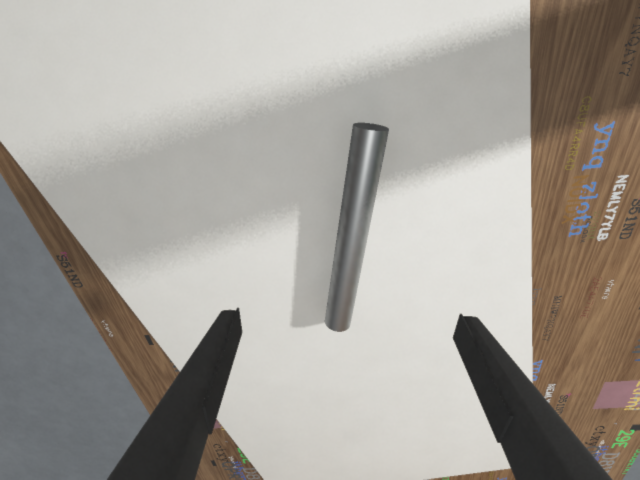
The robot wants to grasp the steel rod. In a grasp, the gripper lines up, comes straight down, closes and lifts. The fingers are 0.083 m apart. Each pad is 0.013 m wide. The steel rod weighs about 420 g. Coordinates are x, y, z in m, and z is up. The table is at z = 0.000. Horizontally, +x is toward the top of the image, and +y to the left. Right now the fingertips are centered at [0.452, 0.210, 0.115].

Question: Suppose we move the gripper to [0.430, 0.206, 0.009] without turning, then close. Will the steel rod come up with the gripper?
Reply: Yes

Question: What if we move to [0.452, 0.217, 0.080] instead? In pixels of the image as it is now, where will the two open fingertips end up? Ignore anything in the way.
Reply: [243, 268] and [416, 272]

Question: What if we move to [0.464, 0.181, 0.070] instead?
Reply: [318, 237] and [489, 241]

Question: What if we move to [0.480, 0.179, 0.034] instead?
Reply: [324, 179] and [474, 182]

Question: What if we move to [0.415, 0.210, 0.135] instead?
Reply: [241, 426] and [452, 432]
